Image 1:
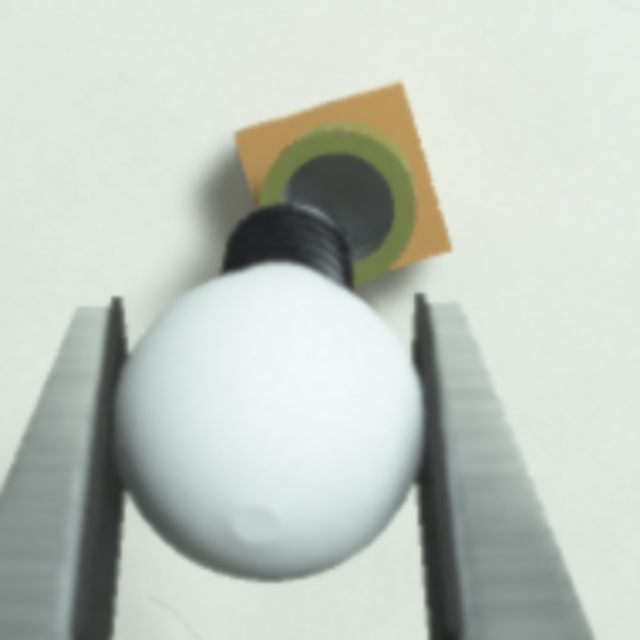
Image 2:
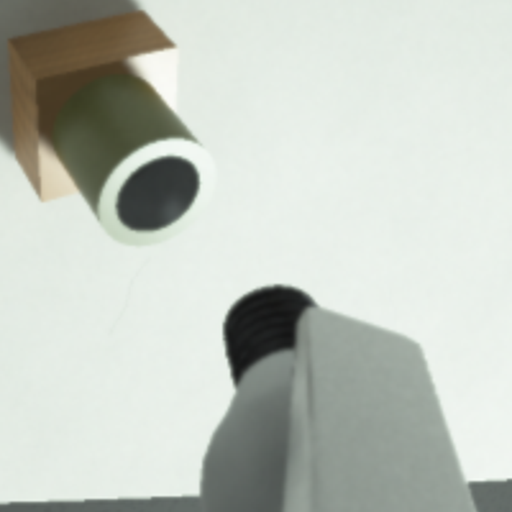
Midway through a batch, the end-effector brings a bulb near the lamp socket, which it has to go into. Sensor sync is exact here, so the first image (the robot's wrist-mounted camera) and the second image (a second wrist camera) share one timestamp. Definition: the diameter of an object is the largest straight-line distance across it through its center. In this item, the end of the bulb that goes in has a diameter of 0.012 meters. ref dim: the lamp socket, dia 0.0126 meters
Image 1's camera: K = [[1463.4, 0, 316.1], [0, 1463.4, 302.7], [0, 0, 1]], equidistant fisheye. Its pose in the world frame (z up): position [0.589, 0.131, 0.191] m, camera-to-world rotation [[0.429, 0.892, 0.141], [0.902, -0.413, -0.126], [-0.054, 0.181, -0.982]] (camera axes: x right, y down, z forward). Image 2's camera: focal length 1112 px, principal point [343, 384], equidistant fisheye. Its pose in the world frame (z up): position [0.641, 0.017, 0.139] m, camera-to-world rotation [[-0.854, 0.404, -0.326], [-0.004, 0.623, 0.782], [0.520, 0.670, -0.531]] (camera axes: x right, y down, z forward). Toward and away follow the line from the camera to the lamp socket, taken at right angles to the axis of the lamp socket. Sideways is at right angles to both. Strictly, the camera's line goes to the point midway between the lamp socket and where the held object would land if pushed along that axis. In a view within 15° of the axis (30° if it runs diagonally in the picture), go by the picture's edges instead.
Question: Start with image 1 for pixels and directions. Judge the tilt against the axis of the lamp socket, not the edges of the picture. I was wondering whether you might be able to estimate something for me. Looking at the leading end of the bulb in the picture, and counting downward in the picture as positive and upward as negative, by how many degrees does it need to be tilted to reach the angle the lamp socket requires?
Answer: +20°
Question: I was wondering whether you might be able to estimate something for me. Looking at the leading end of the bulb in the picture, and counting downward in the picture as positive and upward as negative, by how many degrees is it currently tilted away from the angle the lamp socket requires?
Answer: -20°
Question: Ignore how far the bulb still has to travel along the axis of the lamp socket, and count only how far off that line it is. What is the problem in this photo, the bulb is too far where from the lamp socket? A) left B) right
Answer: A
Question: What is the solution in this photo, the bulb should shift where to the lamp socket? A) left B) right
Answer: B
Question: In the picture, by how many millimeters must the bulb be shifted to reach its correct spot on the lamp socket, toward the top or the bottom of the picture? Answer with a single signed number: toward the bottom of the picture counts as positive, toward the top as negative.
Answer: -1 mm
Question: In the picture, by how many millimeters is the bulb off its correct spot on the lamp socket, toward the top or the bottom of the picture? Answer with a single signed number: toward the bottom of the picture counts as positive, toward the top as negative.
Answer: +1 mm
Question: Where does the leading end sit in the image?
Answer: [289, 257]
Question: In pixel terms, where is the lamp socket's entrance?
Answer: [337, 209]
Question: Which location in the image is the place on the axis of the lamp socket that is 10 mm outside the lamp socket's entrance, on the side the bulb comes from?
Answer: [333, 220]
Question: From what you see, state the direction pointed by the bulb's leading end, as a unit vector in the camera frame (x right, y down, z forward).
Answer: [0.05, -0.51, 0.86]
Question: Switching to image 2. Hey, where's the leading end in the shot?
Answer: [271, 322]
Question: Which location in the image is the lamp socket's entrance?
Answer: [158, 194]
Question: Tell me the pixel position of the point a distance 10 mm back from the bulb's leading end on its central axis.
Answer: [287, 379]
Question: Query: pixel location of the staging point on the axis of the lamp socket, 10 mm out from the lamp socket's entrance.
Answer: [190, 237]
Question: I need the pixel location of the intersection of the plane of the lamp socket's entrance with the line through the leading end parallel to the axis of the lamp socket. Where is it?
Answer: [160, 175]
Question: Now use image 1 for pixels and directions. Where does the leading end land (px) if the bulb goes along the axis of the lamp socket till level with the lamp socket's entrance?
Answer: [309, 215]
